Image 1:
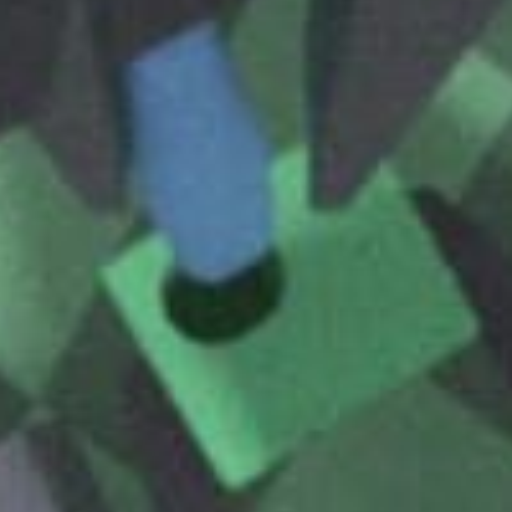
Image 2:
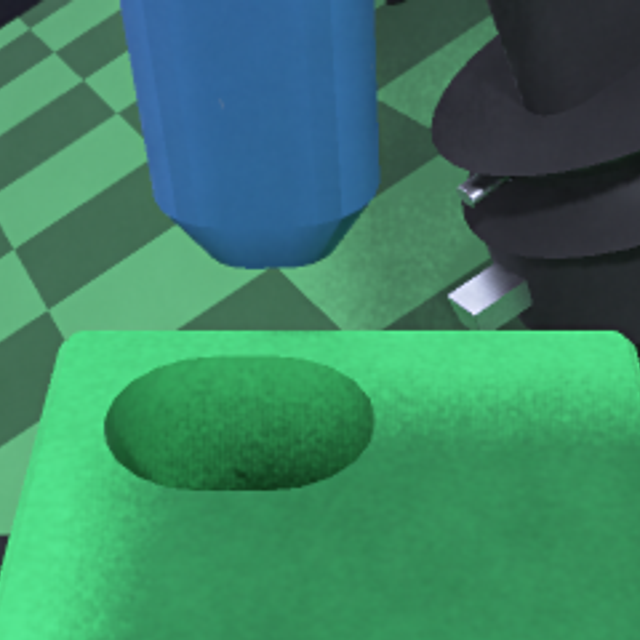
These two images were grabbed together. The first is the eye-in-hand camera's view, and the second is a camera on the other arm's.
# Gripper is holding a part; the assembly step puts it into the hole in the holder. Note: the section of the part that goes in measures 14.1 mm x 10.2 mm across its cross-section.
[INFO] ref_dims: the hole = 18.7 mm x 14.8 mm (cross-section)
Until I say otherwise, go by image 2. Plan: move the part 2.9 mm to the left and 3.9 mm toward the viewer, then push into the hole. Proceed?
No. Tilt the part's rear end 2.8° to the right, pivoting on its leading end. Turn it 3.3° anticlockwise, as seen from its rear end. Then make that move, and slide it straight in.
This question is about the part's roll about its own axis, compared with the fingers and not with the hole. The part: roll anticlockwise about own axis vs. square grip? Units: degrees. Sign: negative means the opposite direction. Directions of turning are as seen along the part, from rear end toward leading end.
27.0
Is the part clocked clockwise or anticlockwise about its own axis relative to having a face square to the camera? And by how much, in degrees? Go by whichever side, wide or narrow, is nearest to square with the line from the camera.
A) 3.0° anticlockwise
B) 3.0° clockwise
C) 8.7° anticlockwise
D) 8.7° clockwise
D
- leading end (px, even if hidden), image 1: (223, 238)
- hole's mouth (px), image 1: (223, 285)
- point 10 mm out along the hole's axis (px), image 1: (223, 276)
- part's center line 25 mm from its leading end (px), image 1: (215, 210)
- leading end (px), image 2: (272, 242)
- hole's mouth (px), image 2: (239, 419)
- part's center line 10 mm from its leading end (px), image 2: (256, 88)
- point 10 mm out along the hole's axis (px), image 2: (229, 292)
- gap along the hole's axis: 11.0 mm
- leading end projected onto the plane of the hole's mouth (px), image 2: (279, 383)
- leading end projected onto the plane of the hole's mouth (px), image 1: (223, 250)
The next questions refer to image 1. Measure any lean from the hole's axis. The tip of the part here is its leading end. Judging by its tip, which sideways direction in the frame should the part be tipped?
Left
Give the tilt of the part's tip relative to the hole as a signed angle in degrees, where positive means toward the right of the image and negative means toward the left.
+2.4°
